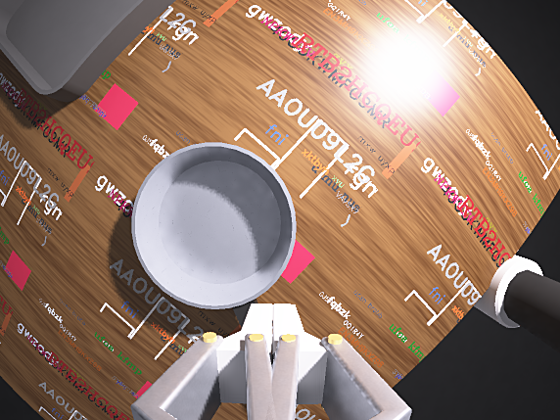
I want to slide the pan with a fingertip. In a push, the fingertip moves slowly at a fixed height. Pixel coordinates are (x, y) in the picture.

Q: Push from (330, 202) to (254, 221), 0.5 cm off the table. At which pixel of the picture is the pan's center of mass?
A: (218, 232)

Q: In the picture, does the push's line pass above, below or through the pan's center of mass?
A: Through it

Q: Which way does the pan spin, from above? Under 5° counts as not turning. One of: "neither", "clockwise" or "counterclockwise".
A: neither
